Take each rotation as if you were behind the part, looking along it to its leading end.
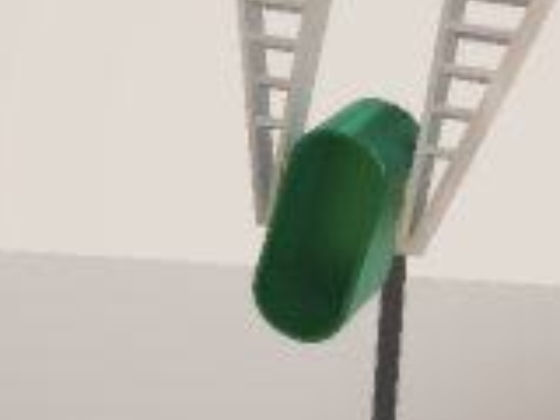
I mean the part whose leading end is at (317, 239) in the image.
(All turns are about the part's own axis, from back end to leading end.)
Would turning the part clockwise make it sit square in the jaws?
Yes
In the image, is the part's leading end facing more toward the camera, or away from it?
Toward
